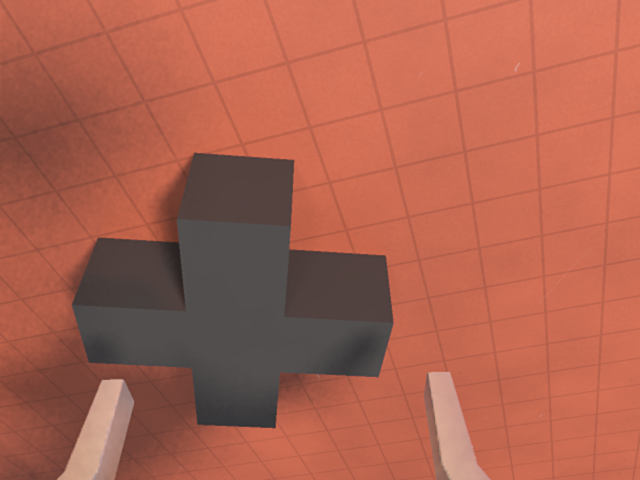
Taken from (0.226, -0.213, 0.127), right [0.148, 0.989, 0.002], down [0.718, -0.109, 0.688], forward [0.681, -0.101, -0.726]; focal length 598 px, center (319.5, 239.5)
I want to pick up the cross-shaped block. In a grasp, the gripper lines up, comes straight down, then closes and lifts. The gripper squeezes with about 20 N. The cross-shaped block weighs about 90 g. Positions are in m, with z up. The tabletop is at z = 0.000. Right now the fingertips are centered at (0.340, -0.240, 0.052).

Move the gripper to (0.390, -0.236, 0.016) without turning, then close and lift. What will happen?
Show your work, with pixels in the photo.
Open fingertips: (222, 377) and (427, 372)
Their height above the table: 0.016 m
Way in: a finger hits the cross-shaped block at (220, 410).
Answer: A finger hits the cross-shaped block on the way in.
